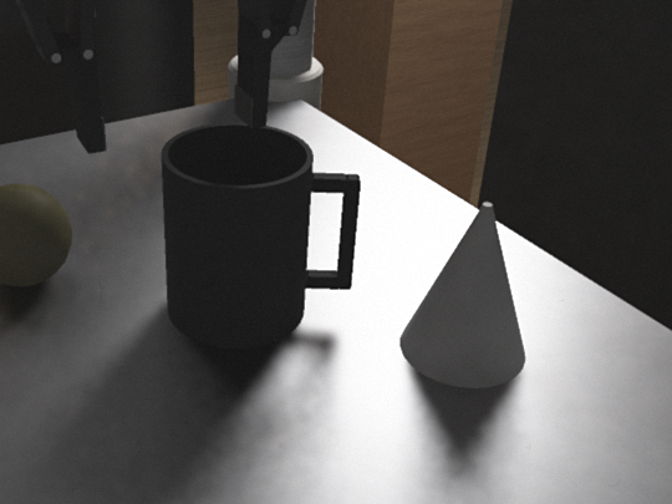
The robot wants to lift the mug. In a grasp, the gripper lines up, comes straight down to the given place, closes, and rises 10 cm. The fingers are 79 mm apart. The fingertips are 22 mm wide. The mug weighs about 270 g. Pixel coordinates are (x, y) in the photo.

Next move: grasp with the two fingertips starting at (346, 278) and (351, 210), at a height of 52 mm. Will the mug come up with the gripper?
Yes.
